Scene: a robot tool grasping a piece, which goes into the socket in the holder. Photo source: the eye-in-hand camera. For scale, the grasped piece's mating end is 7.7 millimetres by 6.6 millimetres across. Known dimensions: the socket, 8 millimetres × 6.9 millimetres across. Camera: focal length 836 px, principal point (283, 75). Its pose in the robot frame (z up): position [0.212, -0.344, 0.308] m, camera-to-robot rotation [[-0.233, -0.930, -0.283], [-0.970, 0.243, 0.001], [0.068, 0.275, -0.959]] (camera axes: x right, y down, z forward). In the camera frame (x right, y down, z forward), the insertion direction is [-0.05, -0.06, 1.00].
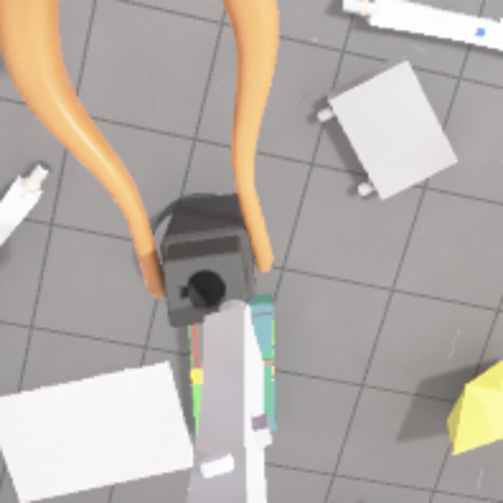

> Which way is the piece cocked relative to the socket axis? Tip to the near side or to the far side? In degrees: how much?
0 degrees
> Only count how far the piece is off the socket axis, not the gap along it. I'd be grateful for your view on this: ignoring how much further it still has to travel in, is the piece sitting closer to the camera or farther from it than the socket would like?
farther
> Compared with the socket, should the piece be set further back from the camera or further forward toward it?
Further forward
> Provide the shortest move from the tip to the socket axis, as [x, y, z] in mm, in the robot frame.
[6.0, 3.8, -1.2]
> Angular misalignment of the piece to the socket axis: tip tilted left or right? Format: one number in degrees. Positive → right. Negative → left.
0
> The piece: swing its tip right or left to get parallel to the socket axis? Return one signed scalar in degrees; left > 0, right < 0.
0
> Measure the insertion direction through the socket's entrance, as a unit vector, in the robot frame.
[-0.22, 0.04, -0.98]
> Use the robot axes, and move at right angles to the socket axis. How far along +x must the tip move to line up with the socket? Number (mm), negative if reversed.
+6.0
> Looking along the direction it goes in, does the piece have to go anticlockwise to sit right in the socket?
No
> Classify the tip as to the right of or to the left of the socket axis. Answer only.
Right
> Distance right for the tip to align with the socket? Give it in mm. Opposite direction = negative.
-5.6
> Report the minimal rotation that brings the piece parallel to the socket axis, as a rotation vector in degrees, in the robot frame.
[0, 0, 0]
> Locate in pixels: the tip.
(234, 317)
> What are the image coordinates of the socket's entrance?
(205, 290)
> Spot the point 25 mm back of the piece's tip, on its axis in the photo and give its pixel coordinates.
(233, 374)
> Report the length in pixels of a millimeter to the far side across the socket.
5.5
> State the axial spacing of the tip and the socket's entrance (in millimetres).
0.2
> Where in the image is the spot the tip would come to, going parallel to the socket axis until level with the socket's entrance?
(234, 316)
